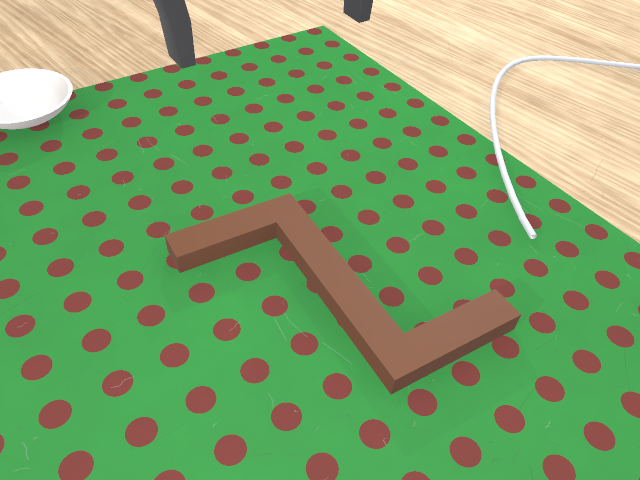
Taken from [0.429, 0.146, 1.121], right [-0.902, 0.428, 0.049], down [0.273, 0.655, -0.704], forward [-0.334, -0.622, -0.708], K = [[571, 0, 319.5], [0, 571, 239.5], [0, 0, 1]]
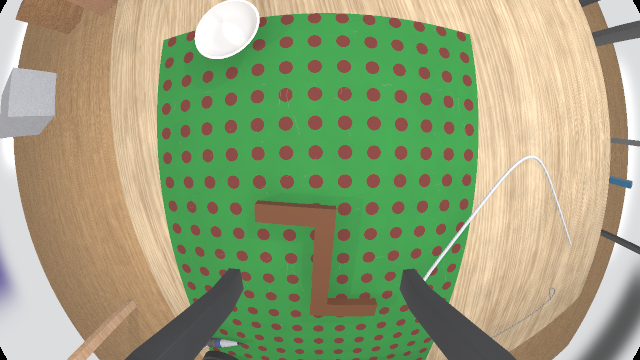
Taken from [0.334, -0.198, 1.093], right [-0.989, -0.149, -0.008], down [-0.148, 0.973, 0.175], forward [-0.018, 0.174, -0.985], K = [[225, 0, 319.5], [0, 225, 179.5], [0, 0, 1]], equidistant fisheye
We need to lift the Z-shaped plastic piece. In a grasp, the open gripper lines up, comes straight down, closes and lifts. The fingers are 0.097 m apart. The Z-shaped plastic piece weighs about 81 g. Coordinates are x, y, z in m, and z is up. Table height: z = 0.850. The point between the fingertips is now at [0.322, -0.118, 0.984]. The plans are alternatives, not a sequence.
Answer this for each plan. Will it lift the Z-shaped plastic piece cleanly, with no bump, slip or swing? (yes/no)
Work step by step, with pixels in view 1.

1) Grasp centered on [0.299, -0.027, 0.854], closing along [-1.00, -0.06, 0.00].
Open fingertips: [297, 336] and [435, 277]
Their height above the table: 0.004 m
Way in: clear.
The fingers overlap it by 0.010 m from their tips.
Width at the pads: 0.022 m
Once gripped, the pads press on it head-on.
Weight: about 81 g
Center of mass: [334, 280], 0.024 m horizontally from the middle of where it's gripped
The pads can hold that.
Answer: yes

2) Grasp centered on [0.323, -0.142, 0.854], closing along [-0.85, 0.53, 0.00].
Open fingertips: [195, 190] and [330, 205]
Their height above the table: 0.004 m
Way in: clear.
The fingers overlap it by 0.010 m from their tips.
They only catch its edge, so the first finger pushes it aside.
Answer: no

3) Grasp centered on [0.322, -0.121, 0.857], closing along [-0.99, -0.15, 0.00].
Open fingertips: [209, 239] and [332, 190]
Their height above the table: 0.007 m
Way in: a finger hits the Z-shaped plastic piece at [192, 228].
Answer: no

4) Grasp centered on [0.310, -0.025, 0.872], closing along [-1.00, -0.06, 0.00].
Open fingertips: [281, 327] and [427, 266]
Their height above the table: 0.022 m
Way in: clear.
Between the pads: nothing. They close 0.007 m short of it.
Answer: no

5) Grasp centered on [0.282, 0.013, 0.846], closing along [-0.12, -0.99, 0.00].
Open fingertips: [393, 292] and [468, 432]
Their height above the table: -0.004 m
Way in: a finger hits the table at [378, 282].
Answer: no

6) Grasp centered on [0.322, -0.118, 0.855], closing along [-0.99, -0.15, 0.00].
Open fingertips: [212, 244] and [335, 194]
Their height above the table: 0.005 m
Way in: a finger hits the Z-shaped plastic piece at [194, 231].
Answer: no
